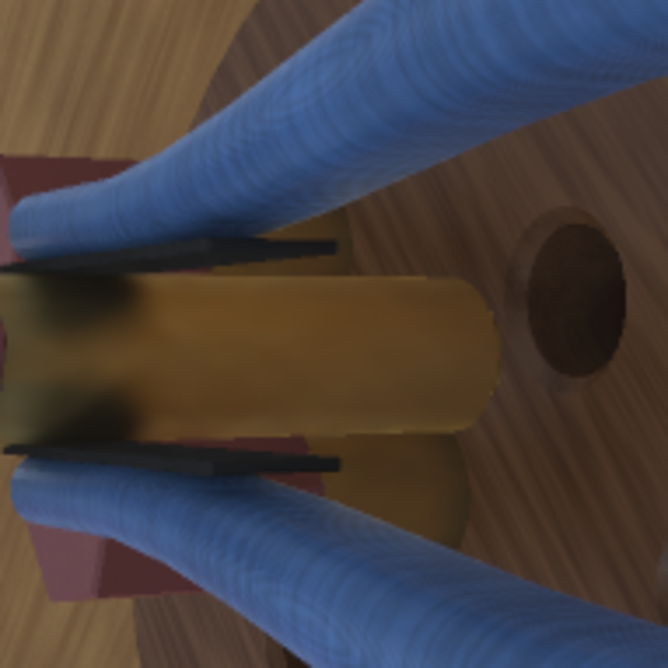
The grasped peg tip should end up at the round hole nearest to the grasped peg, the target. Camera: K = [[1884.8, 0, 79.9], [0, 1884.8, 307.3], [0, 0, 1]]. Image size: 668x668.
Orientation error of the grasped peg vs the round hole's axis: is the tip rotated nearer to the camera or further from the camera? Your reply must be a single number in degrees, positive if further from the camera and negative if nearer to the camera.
-1
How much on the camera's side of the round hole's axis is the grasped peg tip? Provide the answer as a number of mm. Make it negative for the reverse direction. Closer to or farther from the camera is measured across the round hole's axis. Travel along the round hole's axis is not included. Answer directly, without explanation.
-3.6
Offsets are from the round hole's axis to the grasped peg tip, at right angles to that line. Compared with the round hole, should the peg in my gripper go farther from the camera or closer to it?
It should go closer to the camera.
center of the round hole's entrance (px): (562, 300)
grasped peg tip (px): (468, 354)
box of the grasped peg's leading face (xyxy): [437, 299, 502, 409]
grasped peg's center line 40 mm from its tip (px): (81, 358)
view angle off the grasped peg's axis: 55 deg
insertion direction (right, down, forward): [0.91, 0.00, 0.42]
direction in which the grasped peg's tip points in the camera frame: [0.92, 0.00, 0.40]
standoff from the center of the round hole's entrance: 8.2 mm
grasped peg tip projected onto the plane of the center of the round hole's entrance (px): (538, 353)
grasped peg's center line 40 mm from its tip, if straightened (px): (84, 357)
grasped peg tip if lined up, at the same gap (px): (491, 299)
